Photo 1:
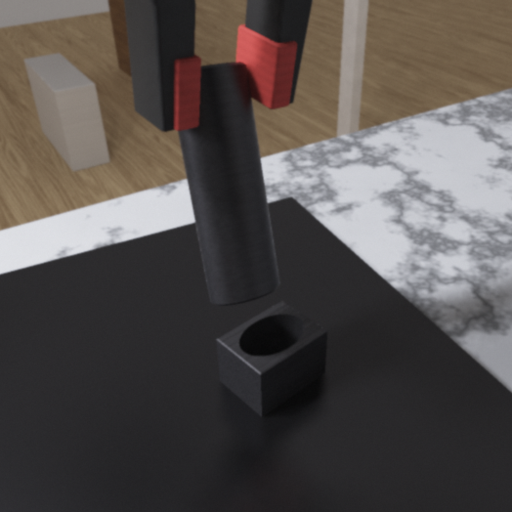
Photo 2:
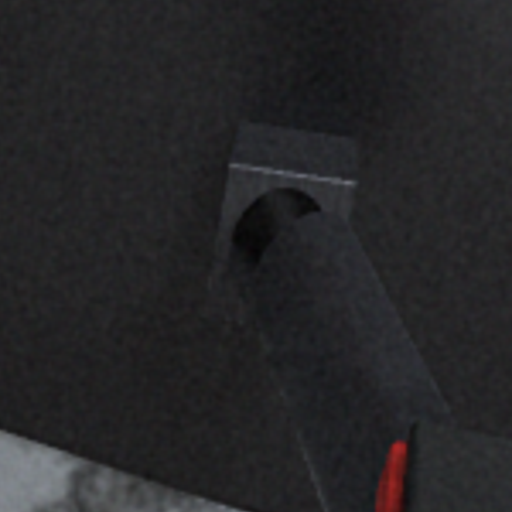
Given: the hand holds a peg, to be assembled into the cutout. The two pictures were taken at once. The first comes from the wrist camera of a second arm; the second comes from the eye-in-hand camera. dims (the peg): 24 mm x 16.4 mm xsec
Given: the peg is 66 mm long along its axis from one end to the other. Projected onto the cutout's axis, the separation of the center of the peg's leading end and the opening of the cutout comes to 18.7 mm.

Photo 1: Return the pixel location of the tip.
[246, 294]
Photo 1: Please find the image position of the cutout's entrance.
[272, 334]
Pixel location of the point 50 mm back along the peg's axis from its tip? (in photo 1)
[217, 128]
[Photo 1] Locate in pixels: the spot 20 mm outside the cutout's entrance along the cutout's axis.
[271, 286]
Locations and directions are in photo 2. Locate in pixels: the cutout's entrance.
[278, 251]
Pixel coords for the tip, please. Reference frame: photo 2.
[302, 271]
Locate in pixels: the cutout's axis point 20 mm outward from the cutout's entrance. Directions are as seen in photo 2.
[271, 314]
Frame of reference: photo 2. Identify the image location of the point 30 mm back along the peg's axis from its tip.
[366, 415]
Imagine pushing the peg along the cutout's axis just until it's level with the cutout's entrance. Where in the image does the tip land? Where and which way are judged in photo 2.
[306, 216]
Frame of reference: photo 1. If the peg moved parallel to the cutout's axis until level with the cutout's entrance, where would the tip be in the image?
[248, 339]
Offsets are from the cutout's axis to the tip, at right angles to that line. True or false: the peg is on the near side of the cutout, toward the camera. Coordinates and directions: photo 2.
True
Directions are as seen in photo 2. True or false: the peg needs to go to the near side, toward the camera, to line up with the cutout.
False
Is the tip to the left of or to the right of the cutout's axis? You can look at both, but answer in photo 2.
right
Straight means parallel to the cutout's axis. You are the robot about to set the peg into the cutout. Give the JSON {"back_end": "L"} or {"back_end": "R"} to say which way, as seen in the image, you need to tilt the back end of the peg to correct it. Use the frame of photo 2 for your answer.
{"back_end": "L"}
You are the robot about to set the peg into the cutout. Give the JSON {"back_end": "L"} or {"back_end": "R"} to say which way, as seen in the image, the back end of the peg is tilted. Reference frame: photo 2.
{"back_end": "R"}
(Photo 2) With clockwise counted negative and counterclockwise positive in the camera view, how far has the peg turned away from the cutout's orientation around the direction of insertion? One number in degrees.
-3°
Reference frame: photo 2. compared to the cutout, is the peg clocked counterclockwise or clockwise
clockwise
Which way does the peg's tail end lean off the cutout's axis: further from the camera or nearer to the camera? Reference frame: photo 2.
further
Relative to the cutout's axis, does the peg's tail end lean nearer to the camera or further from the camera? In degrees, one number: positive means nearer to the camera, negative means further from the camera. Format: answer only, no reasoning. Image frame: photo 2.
-10
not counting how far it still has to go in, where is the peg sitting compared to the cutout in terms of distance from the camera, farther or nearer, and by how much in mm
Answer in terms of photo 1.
nearer, 2.0 mm
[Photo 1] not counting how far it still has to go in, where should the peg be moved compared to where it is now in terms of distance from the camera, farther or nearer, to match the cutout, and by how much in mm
farther, 2.0 mm
